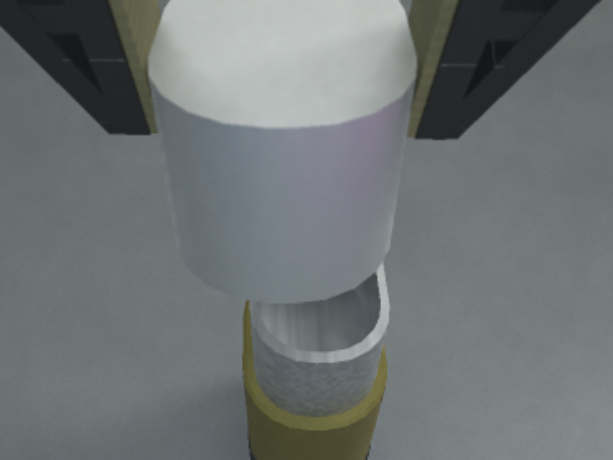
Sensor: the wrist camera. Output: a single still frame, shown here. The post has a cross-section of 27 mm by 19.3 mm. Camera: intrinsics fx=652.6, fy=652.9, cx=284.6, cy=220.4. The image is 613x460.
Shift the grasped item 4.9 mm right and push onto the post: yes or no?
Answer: No. Swing the grasped item's back end 6° closer to the camera, pivoting on its lower end. Roll it 2° counterclockwise, as seen from its back end. Then make that move, and push it straight on.
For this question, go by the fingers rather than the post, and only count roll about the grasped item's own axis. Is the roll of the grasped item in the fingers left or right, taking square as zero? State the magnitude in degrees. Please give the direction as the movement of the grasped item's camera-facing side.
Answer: 0°
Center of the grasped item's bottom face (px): (283, 201)
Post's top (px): (317, 277)
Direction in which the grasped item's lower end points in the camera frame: [0.00, 0.73, 0.69]
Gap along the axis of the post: 16.3 mm
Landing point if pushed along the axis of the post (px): (283, 277)
